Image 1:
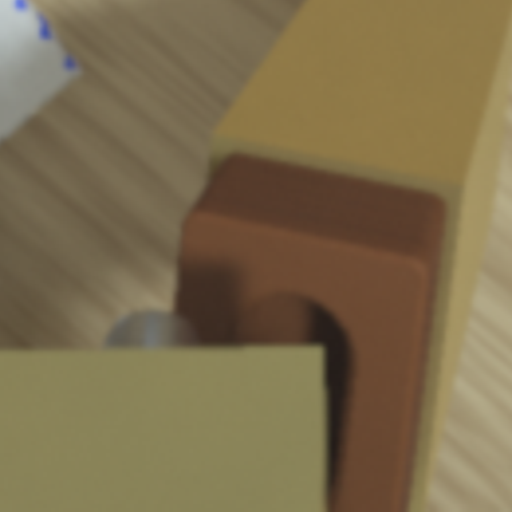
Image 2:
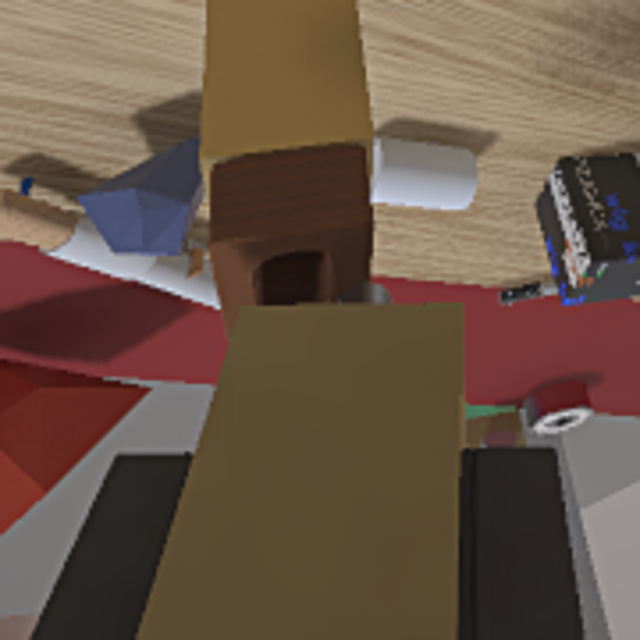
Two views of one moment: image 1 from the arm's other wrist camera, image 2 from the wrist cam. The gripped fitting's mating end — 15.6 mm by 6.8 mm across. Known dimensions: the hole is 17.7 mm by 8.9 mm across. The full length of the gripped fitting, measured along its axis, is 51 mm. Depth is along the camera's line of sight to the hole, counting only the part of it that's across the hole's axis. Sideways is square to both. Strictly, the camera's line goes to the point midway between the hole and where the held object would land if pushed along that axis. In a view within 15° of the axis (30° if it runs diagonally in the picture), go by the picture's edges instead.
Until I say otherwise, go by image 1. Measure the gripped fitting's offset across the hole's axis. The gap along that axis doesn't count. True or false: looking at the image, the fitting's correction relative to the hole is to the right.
True

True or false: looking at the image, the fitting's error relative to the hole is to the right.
False

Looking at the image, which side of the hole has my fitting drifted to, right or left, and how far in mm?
Left, 9.2 mm

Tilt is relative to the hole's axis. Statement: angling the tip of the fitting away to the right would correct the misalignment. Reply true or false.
true

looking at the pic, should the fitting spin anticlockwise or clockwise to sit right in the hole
clockwise

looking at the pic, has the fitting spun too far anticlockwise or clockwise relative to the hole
anticlockwise

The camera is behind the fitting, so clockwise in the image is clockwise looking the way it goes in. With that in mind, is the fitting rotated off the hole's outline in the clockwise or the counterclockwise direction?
It's rotated off in the counterclockwise direction.

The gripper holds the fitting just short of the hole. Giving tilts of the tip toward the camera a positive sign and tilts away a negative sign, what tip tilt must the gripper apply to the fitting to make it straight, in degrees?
-13°

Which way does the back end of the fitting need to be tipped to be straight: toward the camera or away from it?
The back end needs to be tipped toward the camera.

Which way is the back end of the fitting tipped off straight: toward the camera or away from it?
The back end is tipped away from the camera.
